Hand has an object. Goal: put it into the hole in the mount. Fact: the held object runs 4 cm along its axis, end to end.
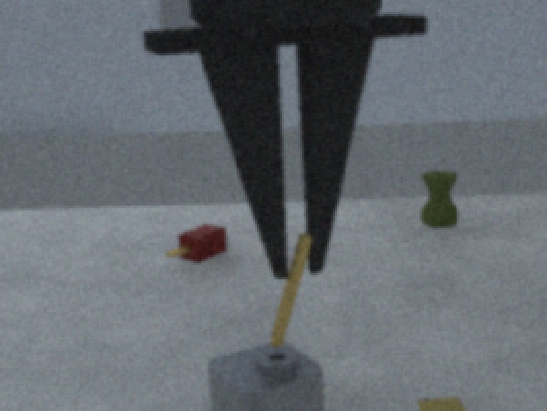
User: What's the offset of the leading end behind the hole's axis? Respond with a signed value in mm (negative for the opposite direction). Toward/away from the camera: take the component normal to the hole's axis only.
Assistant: 1.2
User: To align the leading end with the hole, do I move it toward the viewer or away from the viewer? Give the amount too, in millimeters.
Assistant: 1.2 mm toward
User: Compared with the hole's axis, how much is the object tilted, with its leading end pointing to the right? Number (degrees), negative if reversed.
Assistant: -18
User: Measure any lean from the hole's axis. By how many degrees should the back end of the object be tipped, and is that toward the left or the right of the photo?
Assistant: 18°, toward the left.
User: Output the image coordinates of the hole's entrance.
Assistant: (277, 356)
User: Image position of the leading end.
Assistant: (275, 347)
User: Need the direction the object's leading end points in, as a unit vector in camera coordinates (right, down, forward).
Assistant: [-0.25, 0.95, 0.21]
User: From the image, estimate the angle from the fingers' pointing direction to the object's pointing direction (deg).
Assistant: 18
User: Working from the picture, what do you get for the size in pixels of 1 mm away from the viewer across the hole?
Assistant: 1.3
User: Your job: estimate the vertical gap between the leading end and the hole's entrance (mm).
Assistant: 3.0
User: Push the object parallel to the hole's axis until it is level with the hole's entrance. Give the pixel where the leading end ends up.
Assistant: (275, 355)
